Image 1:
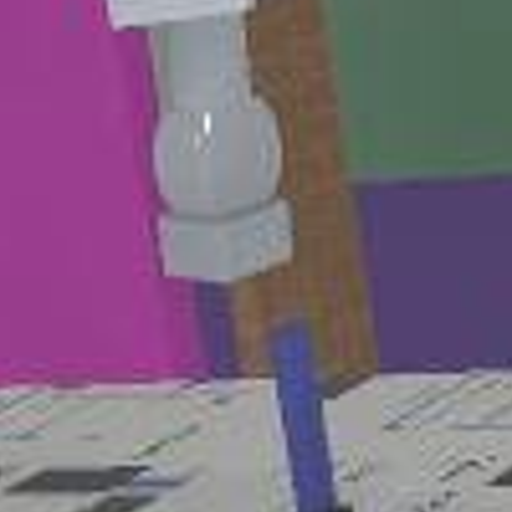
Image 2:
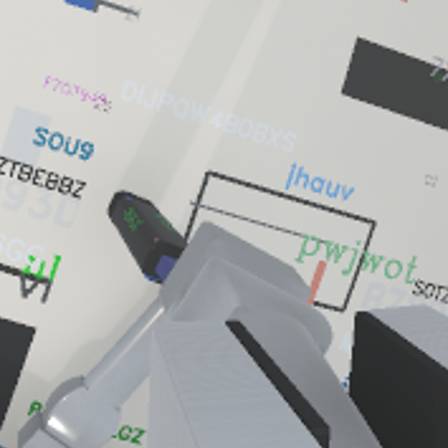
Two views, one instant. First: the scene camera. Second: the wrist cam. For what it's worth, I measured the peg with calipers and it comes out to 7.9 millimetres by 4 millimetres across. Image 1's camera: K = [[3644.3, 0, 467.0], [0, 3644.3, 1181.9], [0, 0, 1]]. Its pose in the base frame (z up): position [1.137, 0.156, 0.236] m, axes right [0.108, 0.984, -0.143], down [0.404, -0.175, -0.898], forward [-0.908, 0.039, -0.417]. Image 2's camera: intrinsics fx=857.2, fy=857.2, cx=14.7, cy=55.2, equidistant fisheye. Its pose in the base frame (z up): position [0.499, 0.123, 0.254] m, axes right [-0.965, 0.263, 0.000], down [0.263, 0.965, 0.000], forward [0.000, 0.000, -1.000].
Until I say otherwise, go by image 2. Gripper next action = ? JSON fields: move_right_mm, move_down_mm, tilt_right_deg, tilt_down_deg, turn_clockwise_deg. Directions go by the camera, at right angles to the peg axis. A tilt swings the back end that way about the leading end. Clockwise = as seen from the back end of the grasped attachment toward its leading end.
{"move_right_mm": -0.4, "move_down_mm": 9.0, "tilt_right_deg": 3, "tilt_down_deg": -5, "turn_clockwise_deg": -6}

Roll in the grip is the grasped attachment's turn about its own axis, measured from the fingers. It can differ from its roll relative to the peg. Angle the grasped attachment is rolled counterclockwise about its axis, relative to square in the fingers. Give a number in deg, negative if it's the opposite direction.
-29
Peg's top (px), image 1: [287, 327]
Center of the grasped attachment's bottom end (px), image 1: [228, 266]
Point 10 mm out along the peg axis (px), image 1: [278, 271]
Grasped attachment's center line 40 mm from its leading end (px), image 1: [206, 36]
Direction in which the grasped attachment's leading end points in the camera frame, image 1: [0.06, 0.87, 0.48]
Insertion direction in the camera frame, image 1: [0.14, 0.90, 0.42]
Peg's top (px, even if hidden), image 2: [207, 312]
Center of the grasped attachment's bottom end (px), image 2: [227, 281]
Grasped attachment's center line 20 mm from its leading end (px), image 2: [251, 328]
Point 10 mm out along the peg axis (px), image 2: [220, 329]
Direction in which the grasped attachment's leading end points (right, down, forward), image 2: [0.06, -0.09, 0.99]
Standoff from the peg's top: 11.8 mm
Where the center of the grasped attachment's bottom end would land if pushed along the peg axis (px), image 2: [211, 265]
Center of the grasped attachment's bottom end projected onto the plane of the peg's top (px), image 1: [239, 332]

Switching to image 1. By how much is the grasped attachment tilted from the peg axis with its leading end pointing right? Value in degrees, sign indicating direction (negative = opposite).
-4

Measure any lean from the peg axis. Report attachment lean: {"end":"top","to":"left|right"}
{"end":"top","to":"right"}

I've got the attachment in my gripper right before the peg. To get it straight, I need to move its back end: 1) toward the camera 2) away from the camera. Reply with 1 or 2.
2

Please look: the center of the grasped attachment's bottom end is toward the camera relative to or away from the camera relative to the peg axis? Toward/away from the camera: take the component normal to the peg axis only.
Away

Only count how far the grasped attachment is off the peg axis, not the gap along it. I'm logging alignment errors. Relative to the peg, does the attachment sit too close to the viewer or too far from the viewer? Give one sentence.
It sits too far from the viewer.
